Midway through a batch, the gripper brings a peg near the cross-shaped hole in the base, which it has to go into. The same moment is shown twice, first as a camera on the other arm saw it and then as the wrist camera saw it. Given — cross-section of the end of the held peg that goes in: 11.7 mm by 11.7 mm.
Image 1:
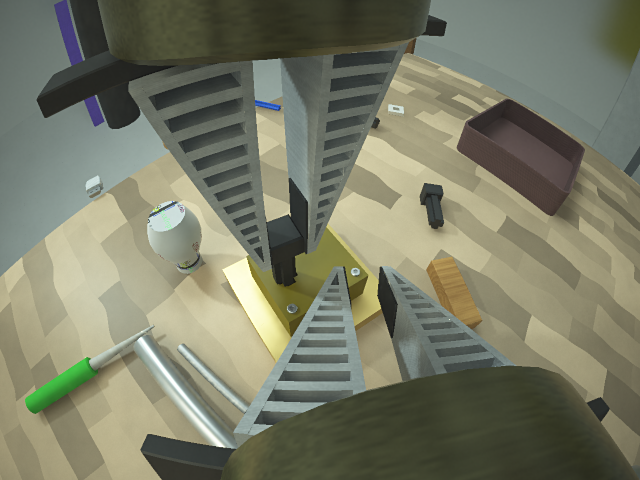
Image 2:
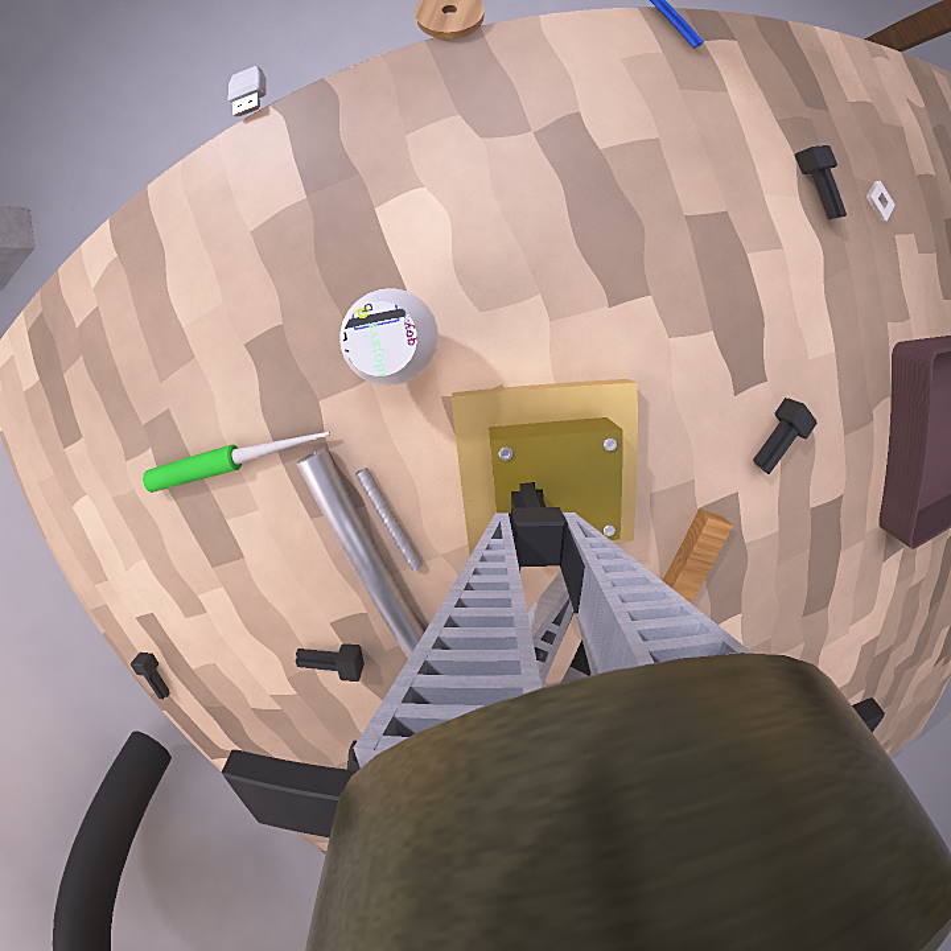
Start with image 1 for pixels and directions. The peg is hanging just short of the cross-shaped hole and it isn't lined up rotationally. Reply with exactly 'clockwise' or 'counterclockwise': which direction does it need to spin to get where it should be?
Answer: counterclockwise

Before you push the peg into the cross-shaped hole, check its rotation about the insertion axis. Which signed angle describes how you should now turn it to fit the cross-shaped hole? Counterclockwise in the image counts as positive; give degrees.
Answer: +6°

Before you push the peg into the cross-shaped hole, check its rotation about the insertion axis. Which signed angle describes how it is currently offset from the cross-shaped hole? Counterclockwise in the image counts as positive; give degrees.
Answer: -6°

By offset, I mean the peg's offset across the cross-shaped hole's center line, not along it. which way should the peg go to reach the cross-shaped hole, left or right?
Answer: right

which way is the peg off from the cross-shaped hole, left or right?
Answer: left
